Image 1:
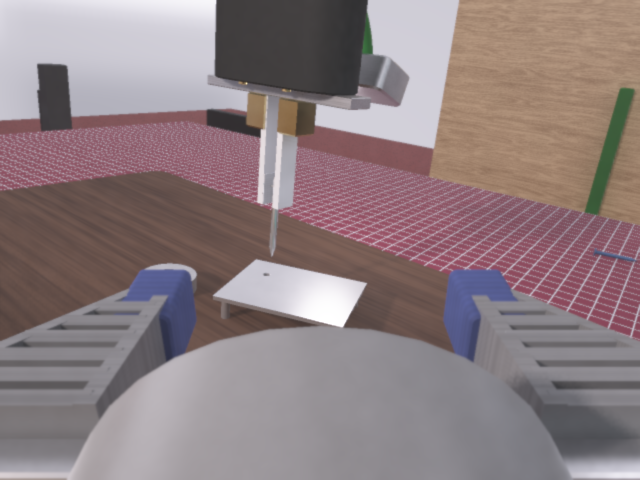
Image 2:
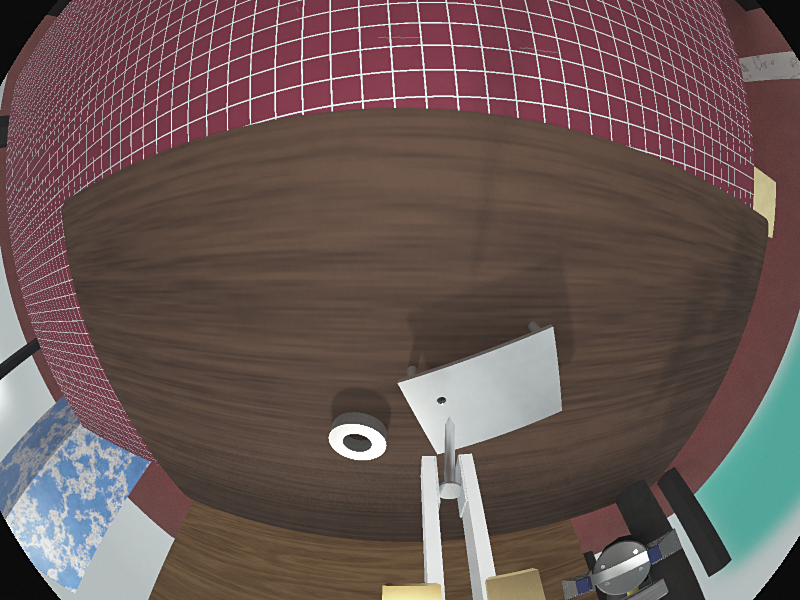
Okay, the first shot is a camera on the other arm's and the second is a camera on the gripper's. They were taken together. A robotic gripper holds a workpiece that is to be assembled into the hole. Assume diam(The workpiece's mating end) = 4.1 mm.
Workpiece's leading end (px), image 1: (271, 256)
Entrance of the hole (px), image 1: (266, 274)
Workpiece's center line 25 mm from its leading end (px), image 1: (274, 216)
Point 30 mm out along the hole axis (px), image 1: (269, 230)
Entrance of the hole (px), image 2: (441, 400)
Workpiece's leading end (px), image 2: (449, 417)
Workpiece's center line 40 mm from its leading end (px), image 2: (449, 481)
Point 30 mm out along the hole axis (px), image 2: (448, 447)
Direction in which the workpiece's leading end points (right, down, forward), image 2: [0.12, -0.21, 0.97]
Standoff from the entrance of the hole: 13 mm
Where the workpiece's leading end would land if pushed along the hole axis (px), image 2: (446, 398)
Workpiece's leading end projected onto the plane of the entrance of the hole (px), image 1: (270, 275)

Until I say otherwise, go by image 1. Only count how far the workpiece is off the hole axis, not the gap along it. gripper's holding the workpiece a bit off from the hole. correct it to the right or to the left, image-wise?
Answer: to the left

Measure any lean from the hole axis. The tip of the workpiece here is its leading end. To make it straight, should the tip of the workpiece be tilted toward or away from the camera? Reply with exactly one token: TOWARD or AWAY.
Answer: AWAY

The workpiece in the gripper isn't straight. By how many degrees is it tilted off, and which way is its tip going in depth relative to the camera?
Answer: 11°, tip toward the camera

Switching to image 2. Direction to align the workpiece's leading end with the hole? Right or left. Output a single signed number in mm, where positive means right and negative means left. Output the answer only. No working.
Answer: -3

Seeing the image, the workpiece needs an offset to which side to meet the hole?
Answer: The left

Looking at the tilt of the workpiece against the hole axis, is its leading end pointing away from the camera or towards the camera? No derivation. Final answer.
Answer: Away

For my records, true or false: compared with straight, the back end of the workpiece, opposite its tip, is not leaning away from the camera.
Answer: True
